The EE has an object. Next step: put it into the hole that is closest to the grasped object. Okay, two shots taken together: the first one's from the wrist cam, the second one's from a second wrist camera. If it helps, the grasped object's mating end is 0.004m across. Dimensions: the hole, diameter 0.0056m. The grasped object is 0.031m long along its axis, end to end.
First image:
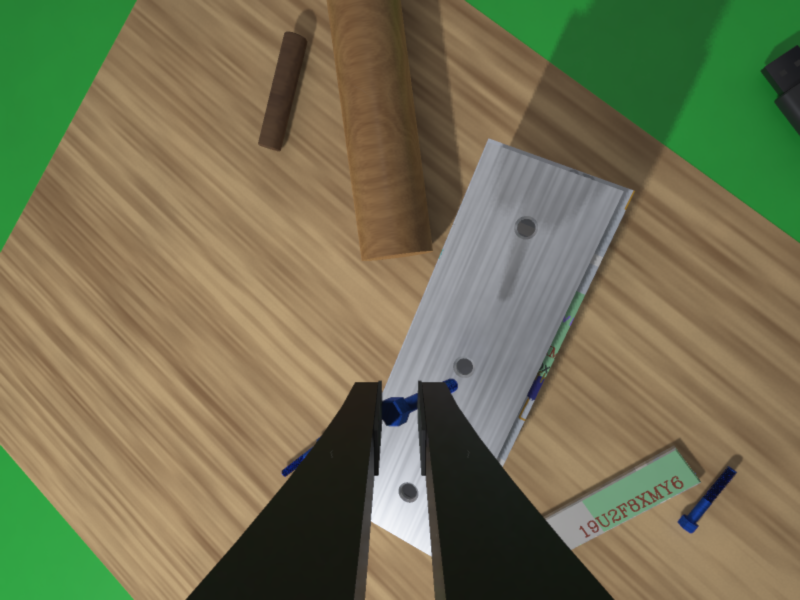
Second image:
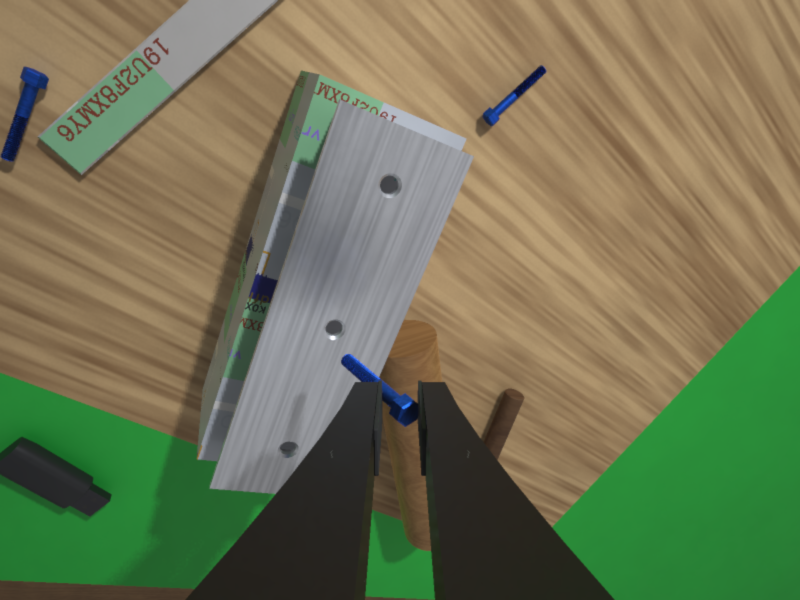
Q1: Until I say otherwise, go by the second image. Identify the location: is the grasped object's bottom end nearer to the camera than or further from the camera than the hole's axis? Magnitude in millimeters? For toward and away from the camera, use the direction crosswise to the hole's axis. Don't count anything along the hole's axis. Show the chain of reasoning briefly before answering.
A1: The second image: tip at [346, 359], hole at [334, 329]
The first image: tip at [452, 384], hole at [464, 367]
Let g be the gap along the axis, d the offset away from the second image's camera, and s the offset to the right in the second image
s ≈ 0.3 mm
In the second image it looks 9.2 mm out along the axis: 0.5 g + 0.87 d = 9.2
In the first image it looks 6.1 mm out along the axis: 0.26 g - 0.59 d + 0.77 s = 6.1
Solving: g = 20.2 mm, d = -1.0 mm
So: nearer, 1.0 mm
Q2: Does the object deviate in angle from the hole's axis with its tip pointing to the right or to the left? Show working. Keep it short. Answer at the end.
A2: Tip at [346, 359]
30 mm back along its center line: [408, 412]
If it were straight, that would be at [372, 426]
The difference has a component of 39.2 px to the right
At about 4.26 px/mm, that's 39.2 / 4.26 = 9.2 mm
Its rear end leans asin(9.2 / 30) = 18° that way, so its tip points to the left
So: left
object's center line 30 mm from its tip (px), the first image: [391, 413]
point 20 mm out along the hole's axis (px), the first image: [452, 381]
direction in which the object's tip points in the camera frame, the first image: [0.57, -0.09, 0.82]
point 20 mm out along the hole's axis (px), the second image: [346, 362]
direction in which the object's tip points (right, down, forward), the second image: [-0.57, -0.33, 0.75]
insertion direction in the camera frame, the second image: [-0.29, -0.42, 0.86]
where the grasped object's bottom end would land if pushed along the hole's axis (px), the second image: [334, 326]
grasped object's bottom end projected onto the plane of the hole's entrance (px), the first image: [464, 370]
